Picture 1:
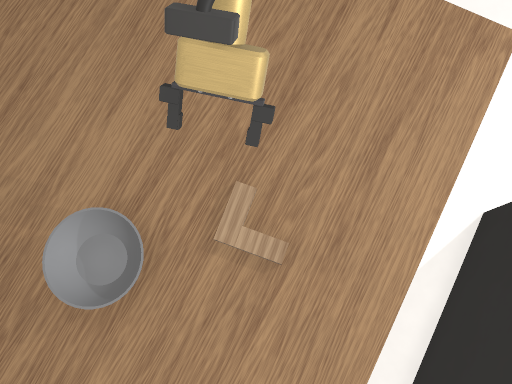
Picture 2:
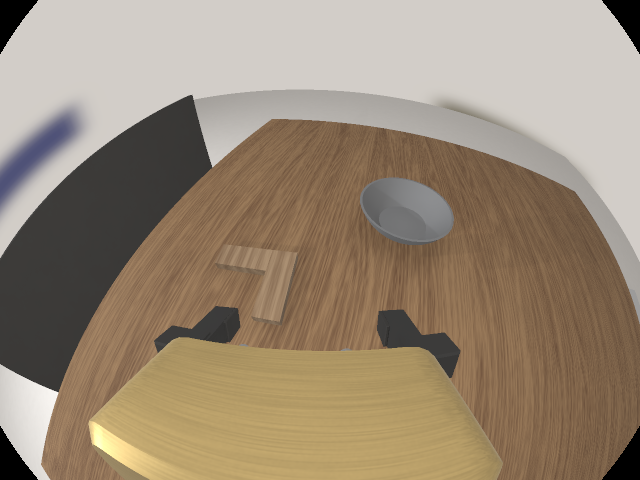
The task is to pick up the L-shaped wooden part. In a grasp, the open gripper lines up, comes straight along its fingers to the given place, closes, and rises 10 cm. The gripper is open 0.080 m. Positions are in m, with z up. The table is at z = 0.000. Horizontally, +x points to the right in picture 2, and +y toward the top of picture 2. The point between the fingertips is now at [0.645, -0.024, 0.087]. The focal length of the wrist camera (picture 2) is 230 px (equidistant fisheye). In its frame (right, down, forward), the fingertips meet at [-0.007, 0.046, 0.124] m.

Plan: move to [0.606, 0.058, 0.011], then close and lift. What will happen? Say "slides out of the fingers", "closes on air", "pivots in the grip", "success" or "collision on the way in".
success
